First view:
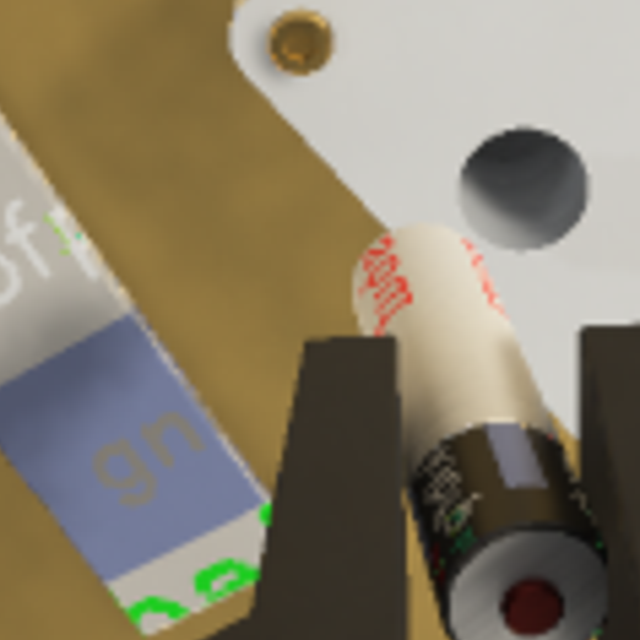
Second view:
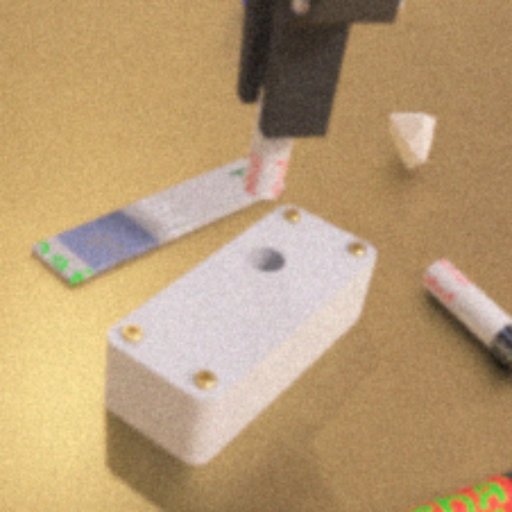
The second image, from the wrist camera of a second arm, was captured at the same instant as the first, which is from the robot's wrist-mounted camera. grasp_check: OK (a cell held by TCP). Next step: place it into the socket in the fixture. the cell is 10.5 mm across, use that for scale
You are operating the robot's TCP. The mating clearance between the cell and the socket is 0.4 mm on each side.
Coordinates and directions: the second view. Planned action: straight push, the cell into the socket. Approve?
No. Swing the cell's tail end 2° left and 6° to the far side, pivoting on its tip. Shift the cell 4.5 mm right and 8.3 mm to the near side. Then guide it straight in.
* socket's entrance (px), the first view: (523, 190)
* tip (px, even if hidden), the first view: (418, 284)
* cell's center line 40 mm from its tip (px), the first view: (517, 563)
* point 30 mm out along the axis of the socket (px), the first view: (555, 346)
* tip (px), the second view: (261, 187)
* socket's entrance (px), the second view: (265, 259)
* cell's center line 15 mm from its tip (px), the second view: (271, 143)
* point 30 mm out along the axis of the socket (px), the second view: (282, 165)
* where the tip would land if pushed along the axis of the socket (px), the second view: (252, 238)
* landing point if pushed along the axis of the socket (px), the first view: (413, 202)
